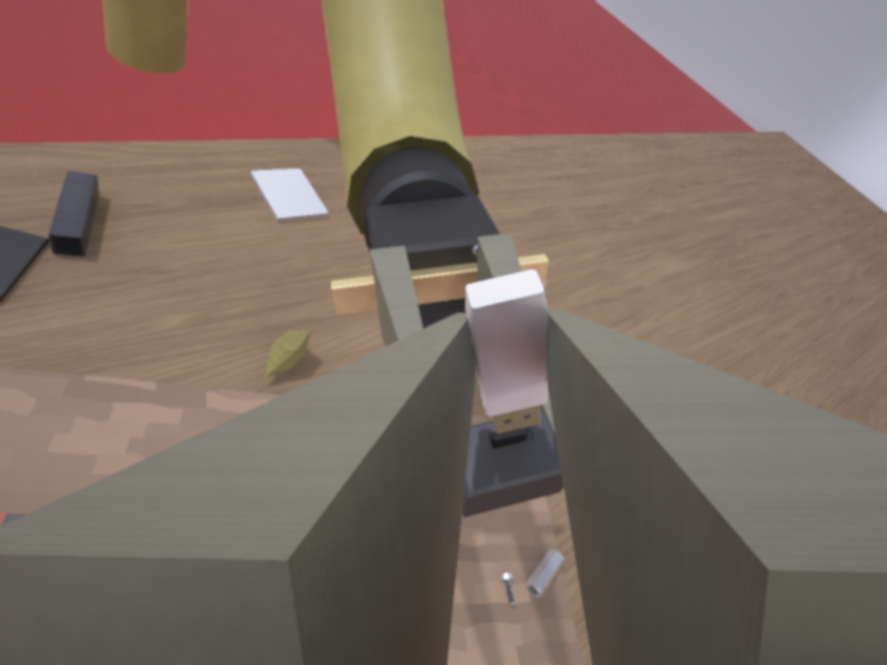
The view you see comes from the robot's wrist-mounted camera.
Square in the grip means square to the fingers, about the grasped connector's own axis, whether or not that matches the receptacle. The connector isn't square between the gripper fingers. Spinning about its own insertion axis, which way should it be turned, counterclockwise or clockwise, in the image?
clockwise

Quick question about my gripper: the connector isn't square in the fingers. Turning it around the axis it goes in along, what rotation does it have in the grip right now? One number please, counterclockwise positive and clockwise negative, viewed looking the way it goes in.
13°

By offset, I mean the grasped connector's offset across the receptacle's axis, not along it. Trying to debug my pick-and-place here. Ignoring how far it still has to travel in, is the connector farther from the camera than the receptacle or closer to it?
Farther

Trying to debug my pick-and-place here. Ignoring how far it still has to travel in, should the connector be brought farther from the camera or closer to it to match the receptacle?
Closer

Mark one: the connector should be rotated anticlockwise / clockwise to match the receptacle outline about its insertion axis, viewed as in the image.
anticlockwise

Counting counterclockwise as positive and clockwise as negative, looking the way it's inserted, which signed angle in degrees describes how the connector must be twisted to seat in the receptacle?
5°

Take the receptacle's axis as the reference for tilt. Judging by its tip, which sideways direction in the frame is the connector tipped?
Right
